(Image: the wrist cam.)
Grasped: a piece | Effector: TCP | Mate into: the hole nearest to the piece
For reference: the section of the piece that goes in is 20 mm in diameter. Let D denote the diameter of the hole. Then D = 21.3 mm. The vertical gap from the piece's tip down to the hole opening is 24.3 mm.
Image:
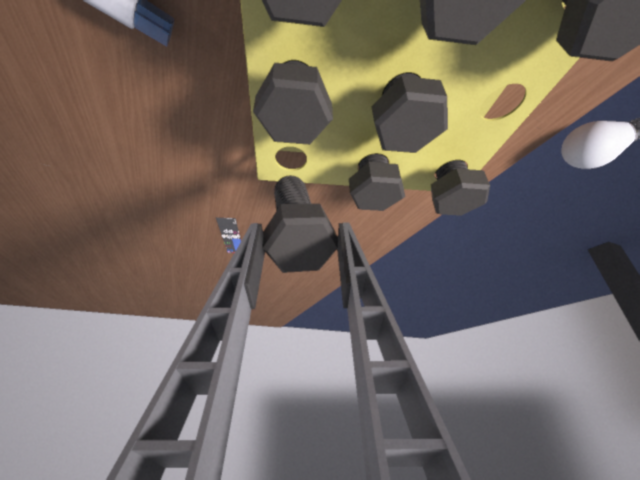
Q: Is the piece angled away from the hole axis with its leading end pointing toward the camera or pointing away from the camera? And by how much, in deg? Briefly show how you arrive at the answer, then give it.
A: If it were straight, the piece would be seen about 50° from end-on
It's seen about 28° from end-on
Its back end leans 50 - 28 = 22° toward the camera, so its leading end points away from the camera
=> 22° away
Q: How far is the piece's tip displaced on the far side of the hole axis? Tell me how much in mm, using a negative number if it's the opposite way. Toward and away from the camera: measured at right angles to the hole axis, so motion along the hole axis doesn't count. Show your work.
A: Leading end at [289, 189], hole at [291, 159]
Gap along the axis ≈ 24.3 mm
Pushed straight in, it lands at [291, 160]
Its miss has a component of 1.5 px away from the camera
Scale that way ≈ 1.15 px/mm
Offset = 1.5 / 1.15 = 1.3 mm
=> 1.3
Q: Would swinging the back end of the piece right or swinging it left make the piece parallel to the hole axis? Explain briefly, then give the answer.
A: Leading end at [289, 189]
50 mm back along its center line: [300, 238]
If it were straight, that would be at [286, 263]
The difference has a component of 12.1 px right
At about 2.01 px/mm, that's 12.1 / 2.01 = 6.0 mm
Its back end leans asin(6.0 / 50) = 7° that way, so its leading end points left
=> Left
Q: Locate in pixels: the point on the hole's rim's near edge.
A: [291, 146]
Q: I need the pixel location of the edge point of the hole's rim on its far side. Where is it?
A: [290, 170]
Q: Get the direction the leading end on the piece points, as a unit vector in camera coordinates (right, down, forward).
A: [-0.16, -0.61, 0.77]
